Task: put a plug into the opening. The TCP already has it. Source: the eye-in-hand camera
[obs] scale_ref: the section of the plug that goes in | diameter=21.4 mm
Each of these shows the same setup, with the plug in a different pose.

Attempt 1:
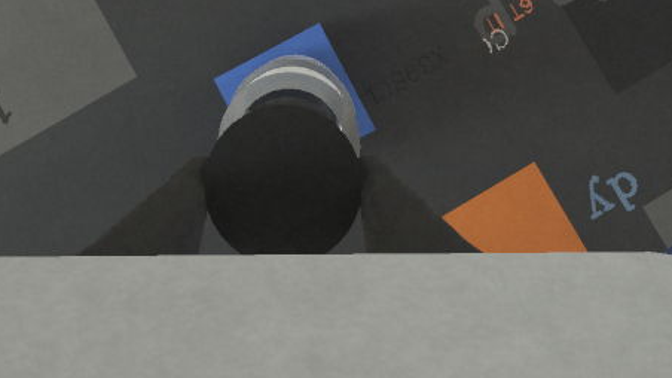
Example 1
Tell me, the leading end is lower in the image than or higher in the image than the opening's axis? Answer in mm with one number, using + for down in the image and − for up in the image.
0.0
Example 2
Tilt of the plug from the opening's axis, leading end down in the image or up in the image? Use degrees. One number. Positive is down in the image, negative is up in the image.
0.0
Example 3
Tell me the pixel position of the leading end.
x=287, y=151

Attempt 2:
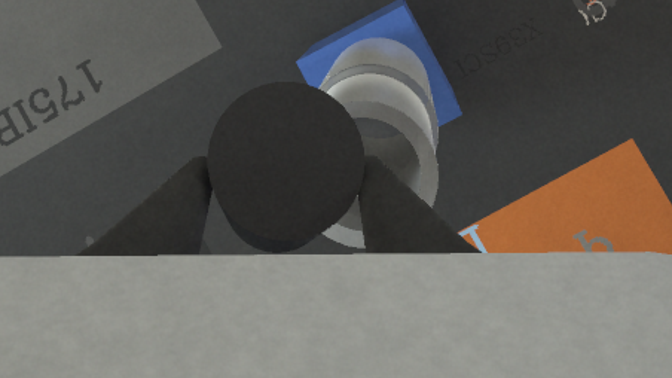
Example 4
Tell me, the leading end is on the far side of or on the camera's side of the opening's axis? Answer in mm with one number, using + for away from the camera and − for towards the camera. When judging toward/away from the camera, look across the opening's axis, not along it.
6.7
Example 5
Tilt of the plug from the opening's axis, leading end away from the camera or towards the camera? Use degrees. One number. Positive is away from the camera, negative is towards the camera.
25.7
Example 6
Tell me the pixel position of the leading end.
x=277, y=195

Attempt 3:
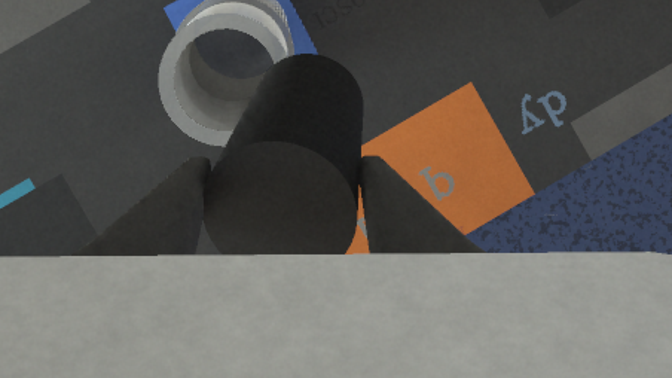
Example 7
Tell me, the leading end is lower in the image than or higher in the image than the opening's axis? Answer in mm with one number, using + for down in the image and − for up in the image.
0.8
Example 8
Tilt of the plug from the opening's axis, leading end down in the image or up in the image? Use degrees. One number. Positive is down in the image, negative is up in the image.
-14.5
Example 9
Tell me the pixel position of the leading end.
x=309, y=104

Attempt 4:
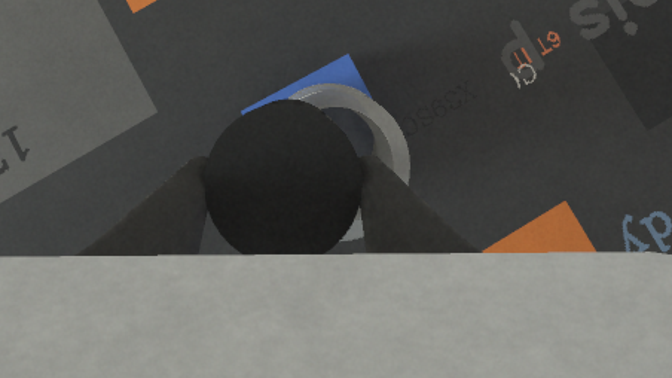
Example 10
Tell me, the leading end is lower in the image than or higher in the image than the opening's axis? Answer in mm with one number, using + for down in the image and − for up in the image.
-2.5
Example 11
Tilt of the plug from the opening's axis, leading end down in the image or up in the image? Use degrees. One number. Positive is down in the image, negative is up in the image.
-2.8
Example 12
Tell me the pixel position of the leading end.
x=288, y=153

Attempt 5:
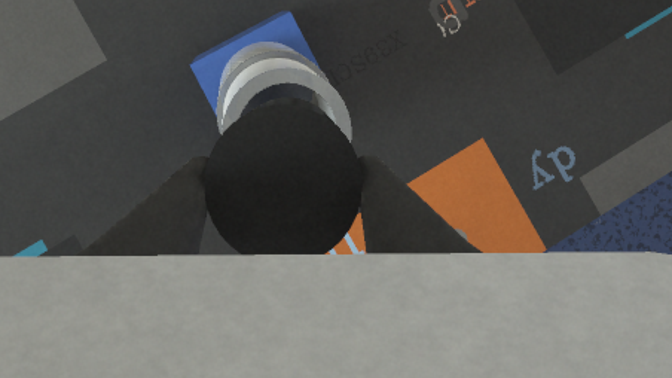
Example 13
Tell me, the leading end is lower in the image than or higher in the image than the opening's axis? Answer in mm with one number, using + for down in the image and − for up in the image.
-0.6
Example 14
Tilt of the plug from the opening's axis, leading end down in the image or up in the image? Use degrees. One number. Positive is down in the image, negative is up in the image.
2.1
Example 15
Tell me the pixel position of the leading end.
x=287, y=151

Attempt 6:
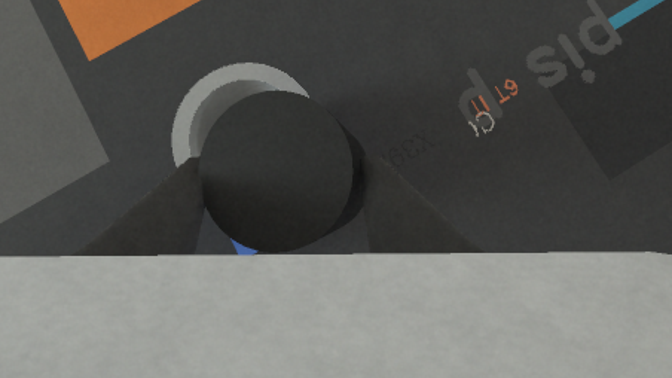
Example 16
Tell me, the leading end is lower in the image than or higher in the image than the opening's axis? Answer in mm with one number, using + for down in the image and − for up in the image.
7.5
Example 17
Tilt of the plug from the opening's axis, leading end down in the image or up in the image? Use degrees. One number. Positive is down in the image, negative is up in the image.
-1.5
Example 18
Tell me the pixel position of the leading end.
x=316, y=176

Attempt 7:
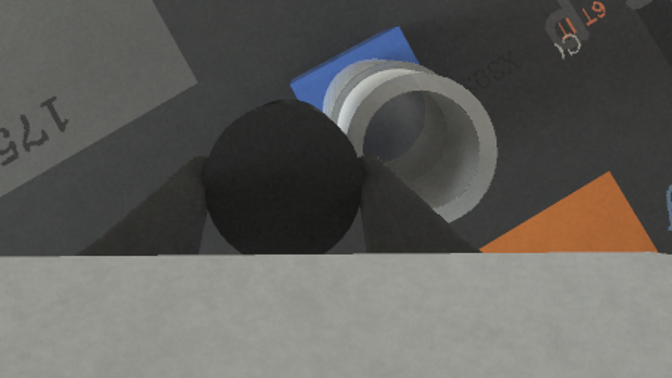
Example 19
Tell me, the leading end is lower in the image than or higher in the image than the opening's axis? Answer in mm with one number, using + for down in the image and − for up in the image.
0.6
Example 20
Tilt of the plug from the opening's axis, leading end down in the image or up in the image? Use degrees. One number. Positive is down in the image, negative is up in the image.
0.0
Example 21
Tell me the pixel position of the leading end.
x=287, y=153

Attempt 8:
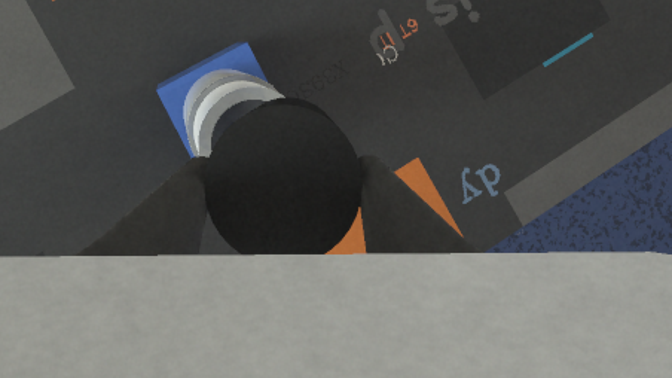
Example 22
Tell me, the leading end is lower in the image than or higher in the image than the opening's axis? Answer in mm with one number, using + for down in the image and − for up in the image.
-5.2
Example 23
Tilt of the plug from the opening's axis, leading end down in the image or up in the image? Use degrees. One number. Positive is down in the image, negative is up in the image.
-0.4
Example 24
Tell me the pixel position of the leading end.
x=287, y=151
